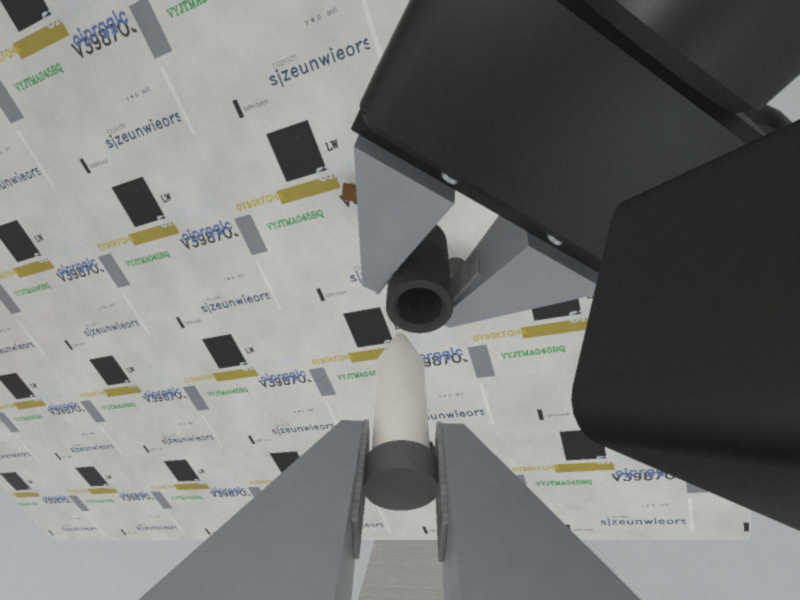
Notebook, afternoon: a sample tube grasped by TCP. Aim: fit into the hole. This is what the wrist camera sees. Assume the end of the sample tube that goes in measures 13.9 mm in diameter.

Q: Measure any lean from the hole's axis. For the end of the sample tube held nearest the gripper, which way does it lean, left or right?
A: right

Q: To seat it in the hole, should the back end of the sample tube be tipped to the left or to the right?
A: left

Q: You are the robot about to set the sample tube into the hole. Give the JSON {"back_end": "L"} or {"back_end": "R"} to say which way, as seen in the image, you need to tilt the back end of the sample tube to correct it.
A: {"back_end": "L"}

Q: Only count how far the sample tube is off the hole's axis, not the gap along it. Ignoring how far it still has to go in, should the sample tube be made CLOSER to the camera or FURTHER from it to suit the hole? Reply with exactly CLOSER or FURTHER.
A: CLOSER

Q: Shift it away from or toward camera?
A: Toward

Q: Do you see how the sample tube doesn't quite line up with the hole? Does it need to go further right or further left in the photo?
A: It needs to go further right.

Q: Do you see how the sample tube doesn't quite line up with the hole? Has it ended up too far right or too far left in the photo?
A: It's ended up too far left.
